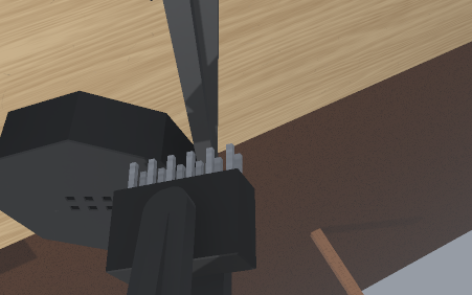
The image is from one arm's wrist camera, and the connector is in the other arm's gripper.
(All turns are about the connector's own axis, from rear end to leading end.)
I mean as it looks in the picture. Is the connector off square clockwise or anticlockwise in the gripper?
clockwise
